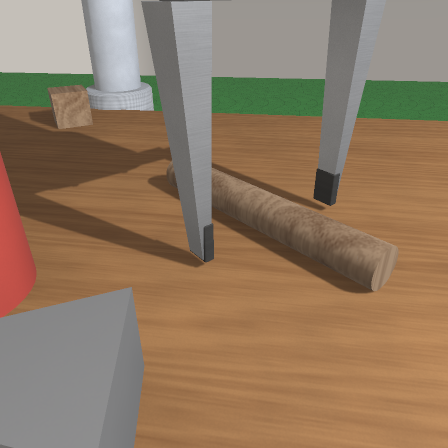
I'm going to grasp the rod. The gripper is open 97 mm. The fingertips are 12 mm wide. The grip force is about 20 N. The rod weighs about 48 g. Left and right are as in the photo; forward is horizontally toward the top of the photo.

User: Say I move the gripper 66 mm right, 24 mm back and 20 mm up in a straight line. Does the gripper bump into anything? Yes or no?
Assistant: No
